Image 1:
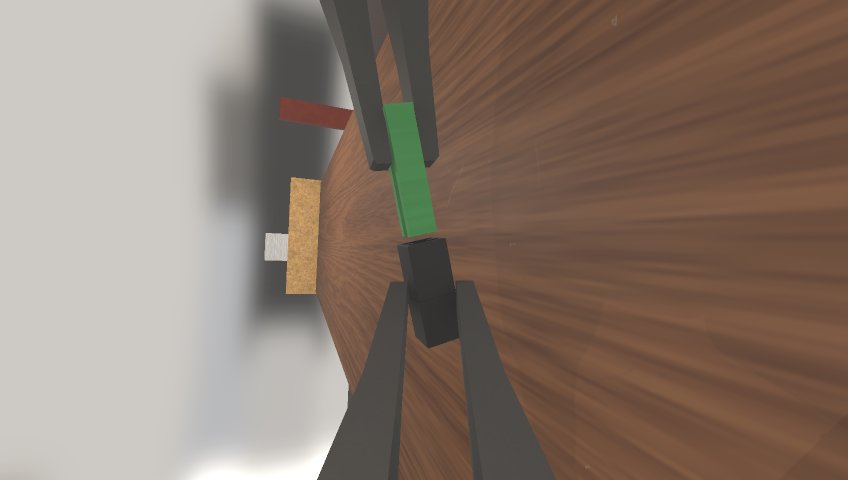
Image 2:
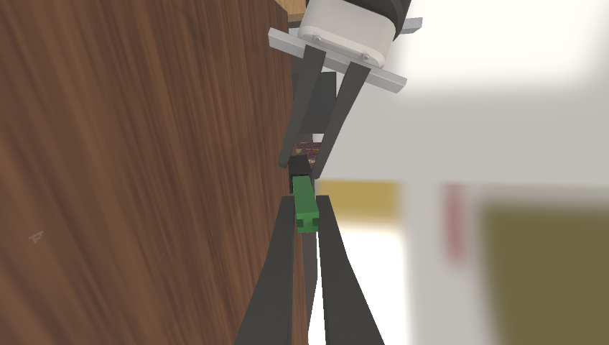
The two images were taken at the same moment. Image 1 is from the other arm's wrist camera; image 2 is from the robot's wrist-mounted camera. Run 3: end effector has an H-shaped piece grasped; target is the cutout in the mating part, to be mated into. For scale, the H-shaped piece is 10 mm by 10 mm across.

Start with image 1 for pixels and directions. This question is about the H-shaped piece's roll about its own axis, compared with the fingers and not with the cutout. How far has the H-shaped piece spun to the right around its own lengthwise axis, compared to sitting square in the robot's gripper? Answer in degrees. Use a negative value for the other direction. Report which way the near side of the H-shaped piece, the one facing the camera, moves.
0
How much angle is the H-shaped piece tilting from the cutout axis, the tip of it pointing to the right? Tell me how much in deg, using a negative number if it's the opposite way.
0
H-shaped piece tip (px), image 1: [419, 234]
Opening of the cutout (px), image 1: [420, 241]
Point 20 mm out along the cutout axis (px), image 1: [409, 186]
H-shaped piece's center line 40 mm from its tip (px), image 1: [397, 120]
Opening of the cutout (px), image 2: [300, 182]
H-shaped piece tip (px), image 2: [301, 183]
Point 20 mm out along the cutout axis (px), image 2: [303, 196]
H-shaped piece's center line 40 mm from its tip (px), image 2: [307, 217]
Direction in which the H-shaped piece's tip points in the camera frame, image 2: [-0.09, -0.37, 0.92]
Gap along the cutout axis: 3 mm
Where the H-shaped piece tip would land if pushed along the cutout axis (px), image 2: [300, 182]
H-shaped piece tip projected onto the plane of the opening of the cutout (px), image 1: [420, 241]
